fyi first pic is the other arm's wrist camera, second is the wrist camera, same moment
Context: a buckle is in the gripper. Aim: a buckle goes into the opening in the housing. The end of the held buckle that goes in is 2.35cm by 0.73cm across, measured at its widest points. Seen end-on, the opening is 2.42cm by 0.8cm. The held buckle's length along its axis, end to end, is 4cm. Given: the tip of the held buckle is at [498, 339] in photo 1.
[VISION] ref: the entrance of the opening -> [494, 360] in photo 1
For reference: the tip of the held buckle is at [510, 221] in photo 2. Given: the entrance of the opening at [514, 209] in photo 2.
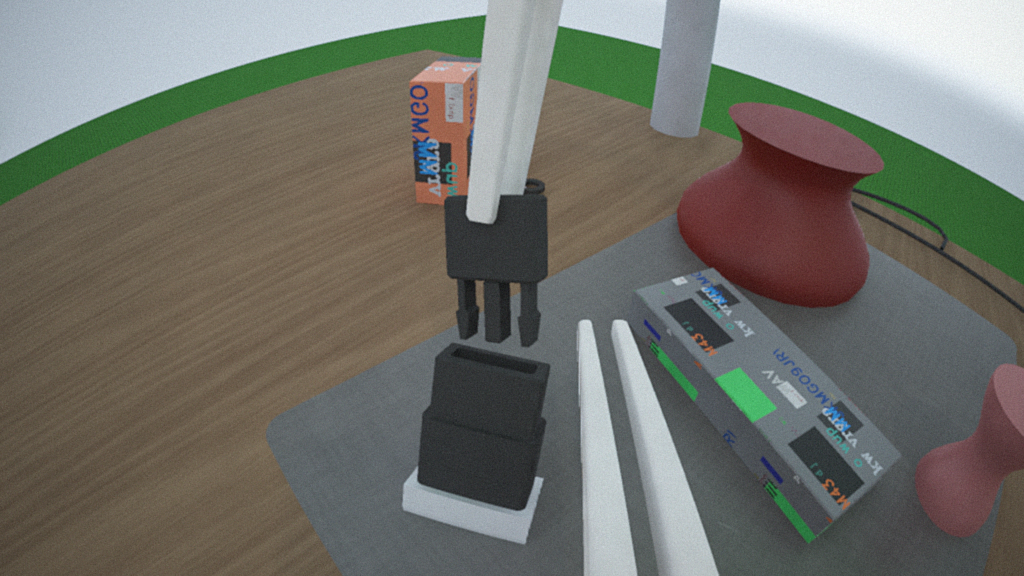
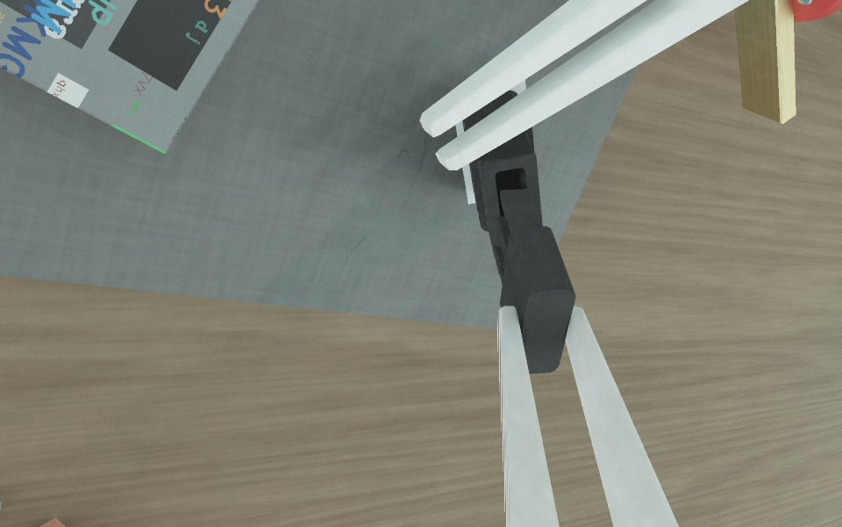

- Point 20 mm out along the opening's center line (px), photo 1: [504, 291]
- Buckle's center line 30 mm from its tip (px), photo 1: [495, 232]
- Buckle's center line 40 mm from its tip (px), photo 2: [545, 337]
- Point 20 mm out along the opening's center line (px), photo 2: [526, 249]
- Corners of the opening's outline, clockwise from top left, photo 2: [494, 172], [524, 166], [533, 244], [504, 248]
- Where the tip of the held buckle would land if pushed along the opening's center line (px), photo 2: [507, 211]
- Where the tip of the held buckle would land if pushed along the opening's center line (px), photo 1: [495, 358]

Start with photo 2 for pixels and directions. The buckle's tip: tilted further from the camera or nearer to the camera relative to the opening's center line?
Nearer

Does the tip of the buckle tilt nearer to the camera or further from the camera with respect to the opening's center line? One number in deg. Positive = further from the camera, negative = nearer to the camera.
-10

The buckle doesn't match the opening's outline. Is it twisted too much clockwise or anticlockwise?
clockwise

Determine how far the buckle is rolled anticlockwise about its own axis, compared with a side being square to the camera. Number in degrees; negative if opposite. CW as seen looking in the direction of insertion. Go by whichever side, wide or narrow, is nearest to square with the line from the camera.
-19

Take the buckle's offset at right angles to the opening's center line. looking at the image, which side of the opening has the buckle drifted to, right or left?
left
